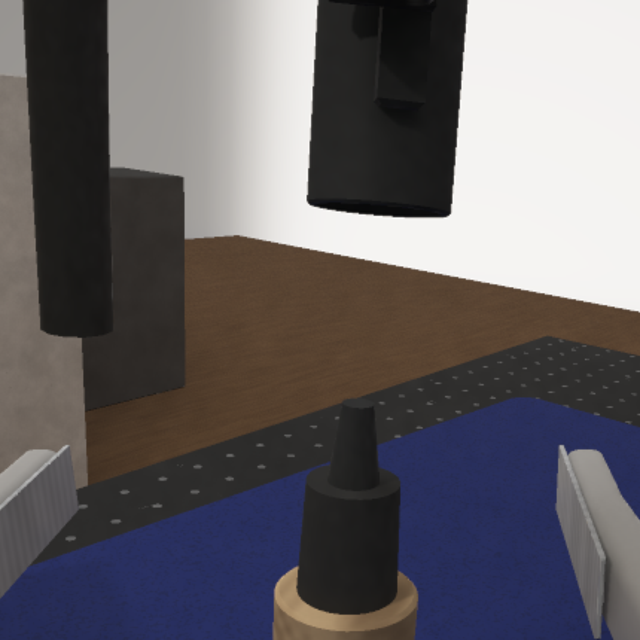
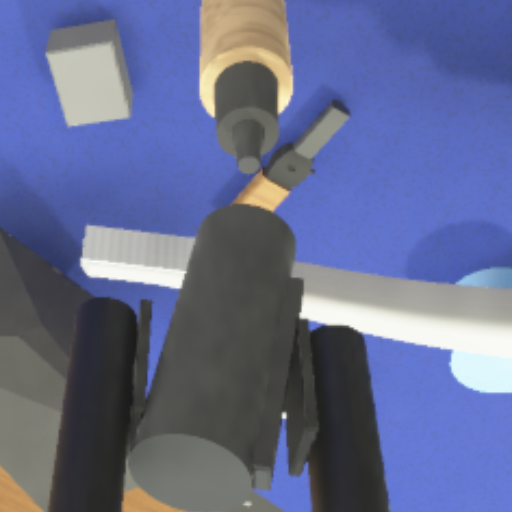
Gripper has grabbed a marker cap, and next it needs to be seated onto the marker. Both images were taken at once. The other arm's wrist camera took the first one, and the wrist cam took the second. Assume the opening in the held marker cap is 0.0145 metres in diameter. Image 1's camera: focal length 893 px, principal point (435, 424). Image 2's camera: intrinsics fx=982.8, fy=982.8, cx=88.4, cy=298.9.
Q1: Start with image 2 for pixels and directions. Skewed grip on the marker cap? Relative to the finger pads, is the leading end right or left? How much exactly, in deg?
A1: right, 10 deg
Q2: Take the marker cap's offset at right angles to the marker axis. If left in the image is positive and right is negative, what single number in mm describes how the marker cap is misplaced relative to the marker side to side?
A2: +0.9 mm
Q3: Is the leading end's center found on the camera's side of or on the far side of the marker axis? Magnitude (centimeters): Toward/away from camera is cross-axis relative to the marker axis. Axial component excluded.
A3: camera's side, 0.13 cm
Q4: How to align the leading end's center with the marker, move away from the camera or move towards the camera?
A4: away
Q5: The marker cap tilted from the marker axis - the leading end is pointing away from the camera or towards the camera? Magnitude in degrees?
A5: away, 2 deg
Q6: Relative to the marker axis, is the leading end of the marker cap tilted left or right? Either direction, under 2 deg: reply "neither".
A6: right
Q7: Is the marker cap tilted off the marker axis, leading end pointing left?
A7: no
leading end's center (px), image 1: (379, 210)
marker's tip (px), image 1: (358, 403)
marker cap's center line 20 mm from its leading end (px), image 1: (391, 29)
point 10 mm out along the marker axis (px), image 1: (363, 323)
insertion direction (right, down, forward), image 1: [-0.08, 0.94, 0.32]
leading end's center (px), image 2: (246, 242)
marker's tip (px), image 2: (248, 165)
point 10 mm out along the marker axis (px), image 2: (250, 199)
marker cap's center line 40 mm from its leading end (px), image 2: (202, 422)
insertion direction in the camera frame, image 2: [0.09, -0.70, 0.71]
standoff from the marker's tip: 2.32 cm
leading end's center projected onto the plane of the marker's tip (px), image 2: (243, 160)
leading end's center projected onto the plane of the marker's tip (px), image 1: (367, 400)
